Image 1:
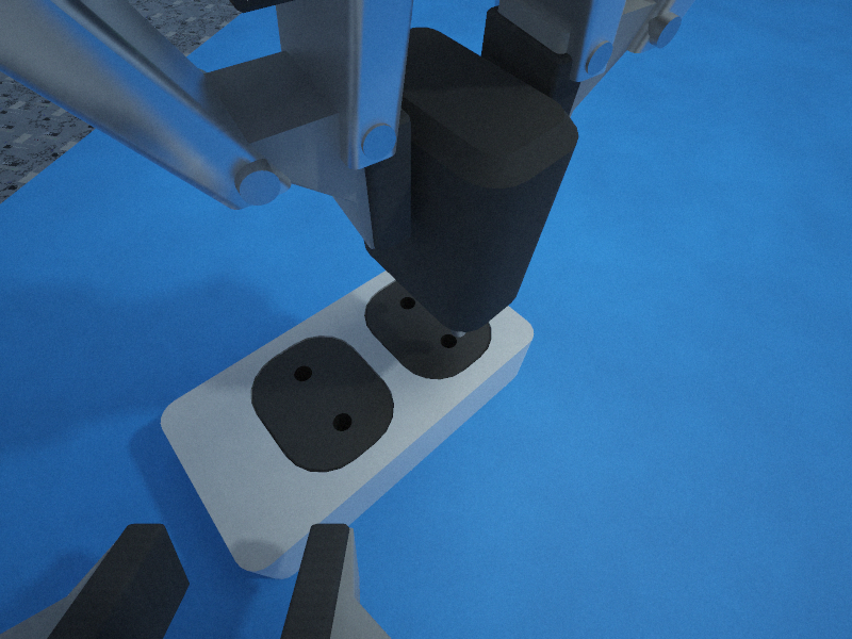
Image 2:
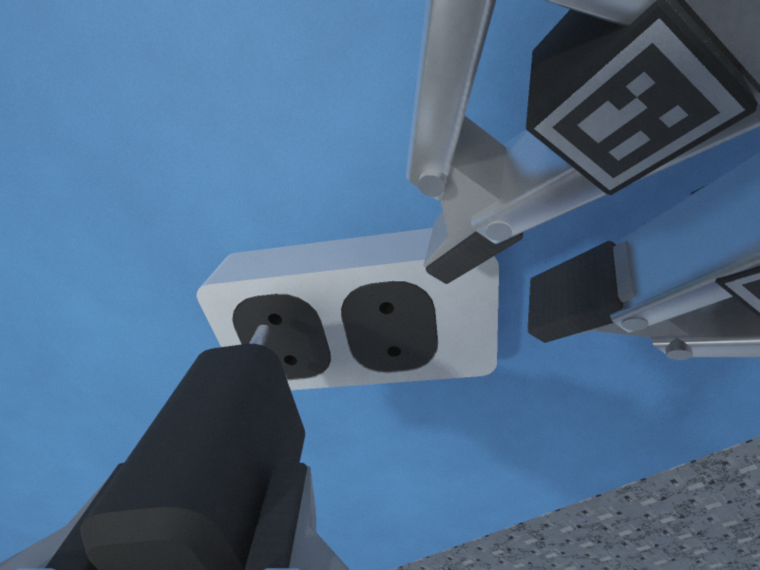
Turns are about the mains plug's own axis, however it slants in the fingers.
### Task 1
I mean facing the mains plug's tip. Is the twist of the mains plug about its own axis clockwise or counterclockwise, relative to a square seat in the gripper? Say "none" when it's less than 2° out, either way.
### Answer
clockwise
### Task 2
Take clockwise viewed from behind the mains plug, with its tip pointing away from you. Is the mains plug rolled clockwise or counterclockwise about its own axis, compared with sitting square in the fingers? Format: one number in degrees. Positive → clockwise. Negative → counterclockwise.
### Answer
-9.2
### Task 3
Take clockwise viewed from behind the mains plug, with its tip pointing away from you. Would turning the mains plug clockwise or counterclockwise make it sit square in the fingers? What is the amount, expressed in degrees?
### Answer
clockwise, 9.2°
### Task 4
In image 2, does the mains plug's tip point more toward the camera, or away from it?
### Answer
away
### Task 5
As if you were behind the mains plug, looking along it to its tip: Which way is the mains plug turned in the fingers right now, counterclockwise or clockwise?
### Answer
counterclockwise
